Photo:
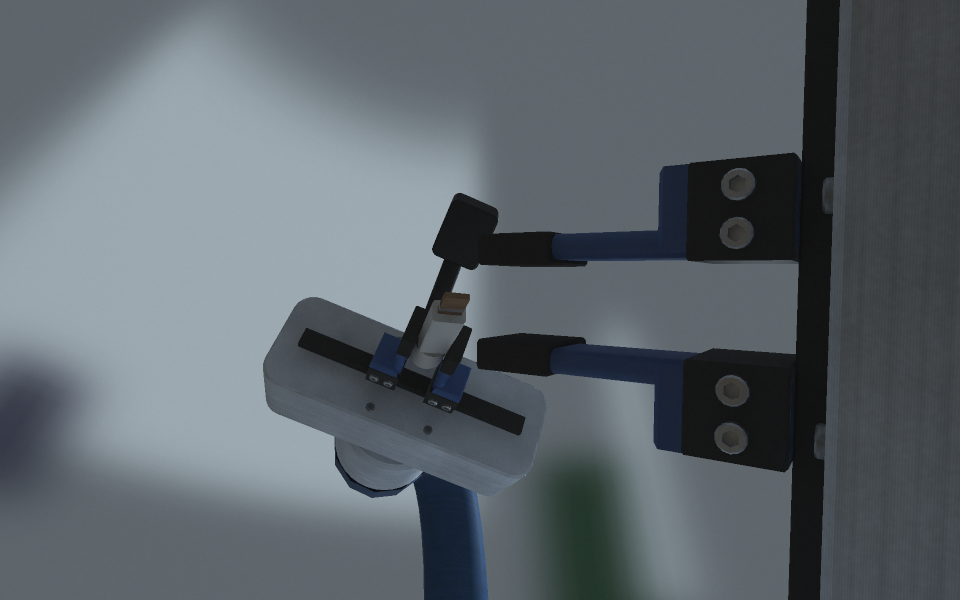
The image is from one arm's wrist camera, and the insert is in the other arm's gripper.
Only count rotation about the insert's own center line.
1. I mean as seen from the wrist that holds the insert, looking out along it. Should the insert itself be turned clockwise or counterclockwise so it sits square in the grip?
Counterclockwise

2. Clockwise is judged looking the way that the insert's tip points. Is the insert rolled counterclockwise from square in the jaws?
No

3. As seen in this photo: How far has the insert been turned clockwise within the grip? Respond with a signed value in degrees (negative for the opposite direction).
-18.9

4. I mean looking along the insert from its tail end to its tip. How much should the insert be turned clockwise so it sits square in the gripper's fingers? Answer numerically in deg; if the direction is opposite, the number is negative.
-18.9
